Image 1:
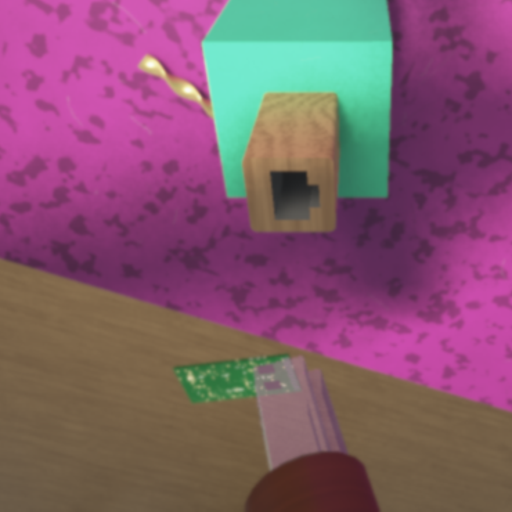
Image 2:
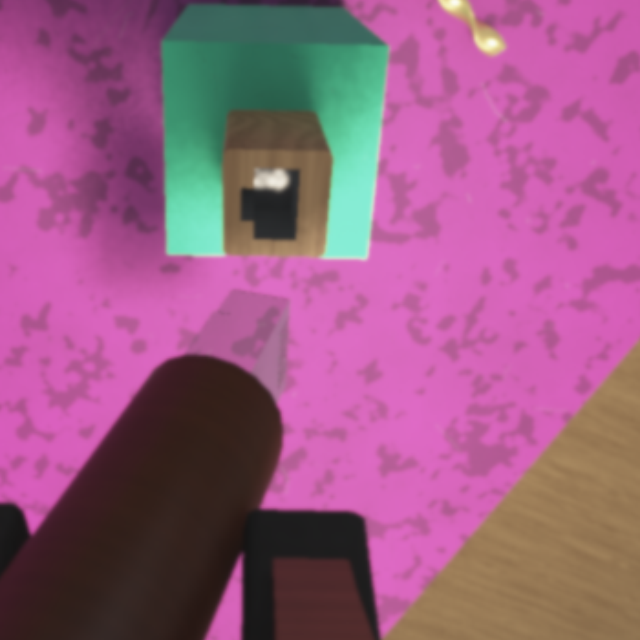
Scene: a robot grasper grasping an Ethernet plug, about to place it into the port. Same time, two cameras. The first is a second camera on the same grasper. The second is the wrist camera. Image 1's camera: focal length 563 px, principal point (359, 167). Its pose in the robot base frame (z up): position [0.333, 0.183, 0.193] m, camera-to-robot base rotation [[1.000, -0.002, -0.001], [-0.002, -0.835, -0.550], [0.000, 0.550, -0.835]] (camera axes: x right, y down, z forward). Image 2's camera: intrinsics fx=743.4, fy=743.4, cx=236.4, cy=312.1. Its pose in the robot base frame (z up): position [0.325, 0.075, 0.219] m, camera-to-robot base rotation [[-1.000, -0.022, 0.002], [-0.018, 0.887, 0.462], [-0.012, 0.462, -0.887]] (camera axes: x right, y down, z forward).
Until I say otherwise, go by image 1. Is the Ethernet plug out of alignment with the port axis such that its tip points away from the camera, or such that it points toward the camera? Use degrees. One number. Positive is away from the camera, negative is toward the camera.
8
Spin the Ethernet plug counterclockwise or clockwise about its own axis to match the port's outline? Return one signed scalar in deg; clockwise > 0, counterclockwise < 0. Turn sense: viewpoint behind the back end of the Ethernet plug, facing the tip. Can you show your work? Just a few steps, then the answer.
Across its tip, its midline runs from (249, 399) to (313, 382)
Matched to the port, that would run from (249, 399) to (313, 382)
So it's rolled about 0°
Answer: 0
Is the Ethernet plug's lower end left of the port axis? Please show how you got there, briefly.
Tip at (281, 390), port at (290, 196)
Gap along the axis ≈ 44.5 mm
Pushed straight in, it lands at (306, 196)
Its miss has a component of 16.2 px right
Scale that way ≈ 4.98 px/mm
Offset = 16.2 / 4.98 = 3.3 mm
Answer: No
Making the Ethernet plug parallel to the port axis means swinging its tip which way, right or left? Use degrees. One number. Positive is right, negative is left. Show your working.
Tip at (281, 390)
10 mm back along its center line: (297, 456)
If it were straight, that would be at (272, 463)
The difference has a component of 23.9 px right
At about 8.29 px/mm, that's 23.9 / 8.29 = 2.9 mm
Its back end leans asin(2.9 / 10) = 17° that way, so its tip points left
Answer: 17
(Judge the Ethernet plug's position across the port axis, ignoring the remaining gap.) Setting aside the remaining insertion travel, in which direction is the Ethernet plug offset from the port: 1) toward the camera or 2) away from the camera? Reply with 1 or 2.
1
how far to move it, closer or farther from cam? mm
farther, 0.6 mm
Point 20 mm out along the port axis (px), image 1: (278, 265)
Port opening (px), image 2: (276, 205)
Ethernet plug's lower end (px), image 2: (260, 337)
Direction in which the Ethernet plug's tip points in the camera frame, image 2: [0.32, -0.50, 0.81]
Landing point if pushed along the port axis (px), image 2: (256, 204)
